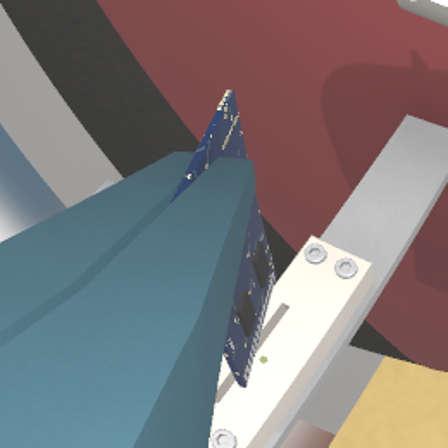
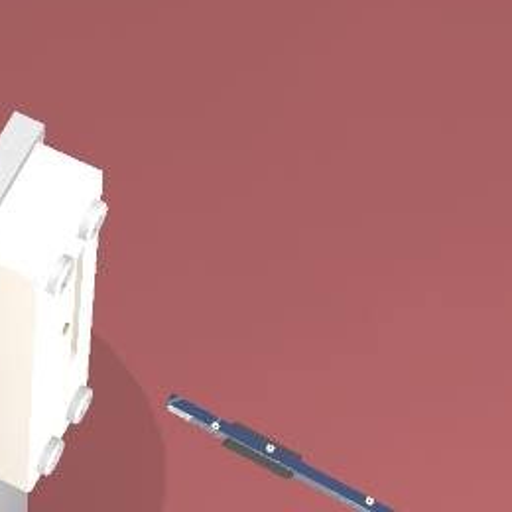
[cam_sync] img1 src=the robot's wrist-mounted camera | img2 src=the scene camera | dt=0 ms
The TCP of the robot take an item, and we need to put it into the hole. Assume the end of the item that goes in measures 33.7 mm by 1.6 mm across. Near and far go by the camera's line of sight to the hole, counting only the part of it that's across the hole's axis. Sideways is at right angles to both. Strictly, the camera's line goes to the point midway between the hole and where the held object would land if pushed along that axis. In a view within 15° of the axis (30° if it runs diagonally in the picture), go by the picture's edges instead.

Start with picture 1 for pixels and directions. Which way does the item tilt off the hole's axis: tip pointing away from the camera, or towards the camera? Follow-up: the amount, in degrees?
Towards, 4°

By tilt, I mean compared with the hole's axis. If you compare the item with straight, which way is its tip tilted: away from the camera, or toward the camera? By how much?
Toward the camera, 4 degrees

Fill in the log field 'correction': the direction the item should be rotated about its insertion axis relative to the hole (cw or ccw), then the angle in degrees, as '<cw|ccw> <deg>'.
cw 23

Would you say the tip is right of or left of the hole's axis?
Right

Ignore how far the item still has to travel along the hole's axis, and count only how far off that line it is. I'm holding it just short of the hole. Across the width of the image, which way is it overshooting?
To the right.

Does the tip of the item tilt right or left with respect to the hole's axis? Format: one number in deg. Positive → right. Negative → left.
-8
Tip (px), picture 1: (258, 328)
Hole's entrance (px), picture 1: (250, 352)
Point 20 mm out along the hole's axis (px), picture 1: (228, 323)
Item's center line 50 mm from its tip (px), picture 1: (214, 191)
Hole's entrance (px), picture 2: (77, 306)
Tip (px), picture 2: (168, 401)
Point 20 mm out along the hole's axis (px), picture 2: (198, 363)
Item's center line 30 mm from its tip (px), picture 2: (350, 497)
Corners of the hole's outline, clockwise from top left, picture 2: (84, 244), (77, 352), (69, 365), (76, 258)
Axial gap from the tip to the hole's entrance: 18.3 mm
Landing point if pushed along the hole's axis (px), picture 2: (57, 348)
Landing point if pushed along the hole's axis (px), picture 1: (276, 355)
